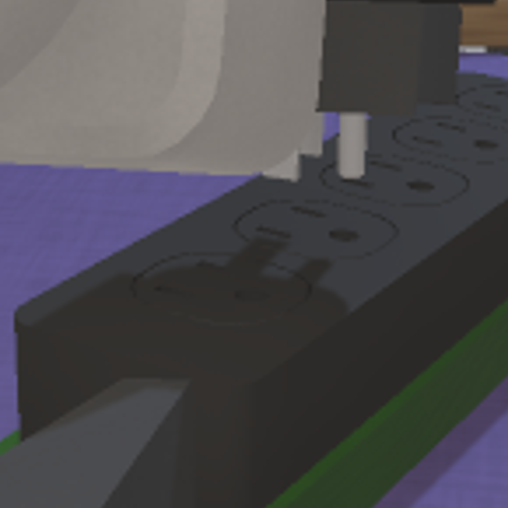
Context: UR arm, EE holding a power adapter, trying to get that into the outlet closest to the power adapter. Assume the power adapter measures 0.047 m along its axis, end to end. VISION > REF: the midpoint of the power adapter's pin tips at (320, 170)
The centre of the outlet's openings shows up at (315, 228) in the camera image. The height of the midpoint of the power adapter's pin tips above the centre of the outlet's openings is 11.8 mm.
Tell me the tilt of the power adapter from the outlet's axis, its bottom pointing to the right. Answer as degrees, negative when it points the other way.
1

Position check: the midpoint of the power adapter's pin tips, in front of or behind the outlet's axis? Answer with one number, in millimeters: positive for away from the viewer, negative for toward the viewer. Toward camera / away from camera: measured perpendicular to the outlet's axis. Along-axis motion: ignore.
-1.0

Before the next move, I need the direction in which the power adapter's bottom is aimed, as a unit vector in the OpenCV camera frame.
[-0.03, 0.85, 0.52]

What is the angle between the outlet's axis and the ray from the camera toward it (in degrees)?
68°

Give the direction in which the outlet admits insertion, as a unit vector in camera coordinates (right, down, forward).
[-0.05, 0.87, 0.48]

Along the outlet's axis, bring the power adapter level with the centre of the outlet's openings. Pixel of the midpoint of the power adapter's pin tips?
(316, 230)
